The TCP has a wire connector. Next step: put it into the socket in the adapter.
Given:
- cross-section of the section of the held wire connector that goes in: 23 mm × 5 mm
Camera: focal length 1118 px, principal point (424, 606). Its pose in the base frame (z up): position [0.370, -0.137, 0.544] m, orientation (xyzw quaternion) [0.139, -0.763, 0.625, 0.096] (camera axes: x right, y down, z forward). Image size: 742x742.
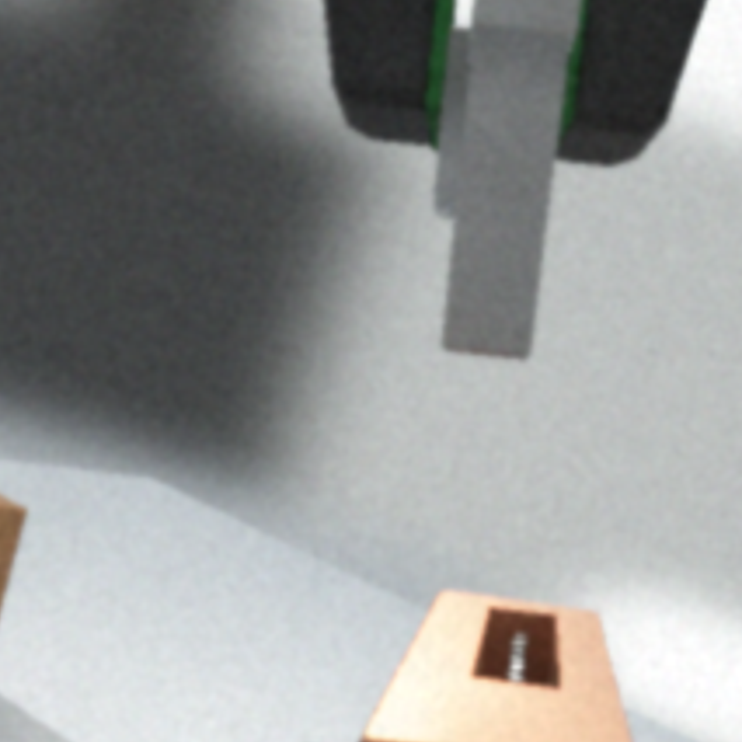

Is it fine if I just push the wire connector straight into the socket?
No. Tilt the wire connector's rear end 2.6 deg away from the camera, pivoting on its leading end. Roll it 5.0 deg clockwise, as seen from its rear end. Move the wire connector 5.0 mm right. Then slide it straight in.
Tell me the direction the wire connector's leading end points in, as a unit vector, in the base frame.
[-0.22, -0.05, -0.98]
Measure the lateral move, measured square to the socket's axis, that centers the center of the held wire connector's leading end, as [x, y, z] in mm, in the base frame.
[-4.8, -0.3, 1.1]
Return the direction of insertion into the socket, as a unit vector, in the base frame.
[-0.22, 0.00, -0.98]
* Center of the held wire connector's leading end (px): (480, 353)
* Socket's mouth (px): (519, 641)
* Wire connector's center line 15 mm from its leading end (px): (507, 106)
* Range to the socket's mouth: 7.7 cm
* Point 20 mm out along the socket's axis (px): (558, 343)
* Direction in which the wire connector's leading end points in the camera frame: [-0.10, 0.97, 0.23]
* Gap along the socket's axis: 18.8 mm
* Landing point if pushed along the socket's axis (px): (447, 633)
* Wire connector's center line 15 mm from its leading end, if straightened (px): (508, 109)
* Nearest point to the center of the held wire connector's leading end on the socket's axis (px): (555, 361)
